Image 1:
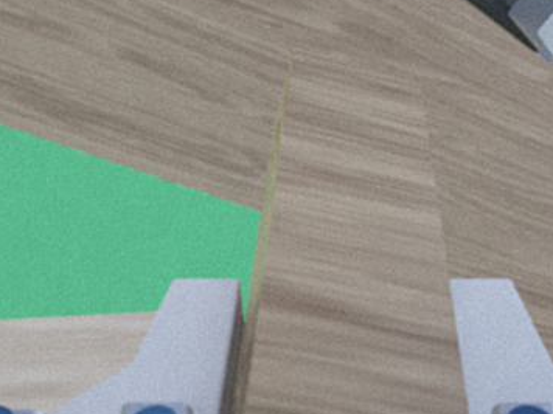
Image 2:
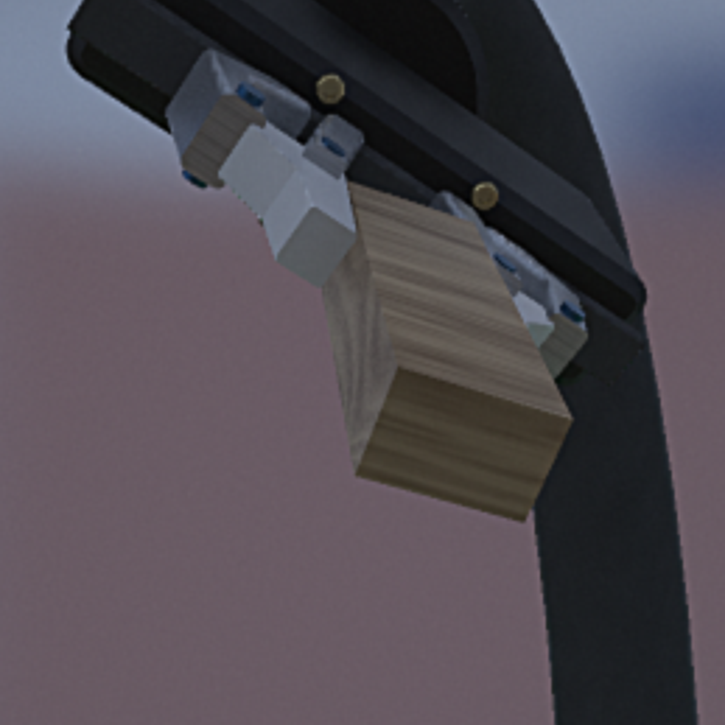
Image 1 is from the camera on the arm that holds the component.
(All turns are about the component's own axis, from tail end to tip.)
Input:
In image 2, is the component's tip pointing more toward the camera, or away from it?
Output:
toward
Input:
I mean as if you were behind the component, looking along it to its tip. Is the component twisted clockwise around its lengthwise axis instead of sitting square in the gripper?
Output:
yes
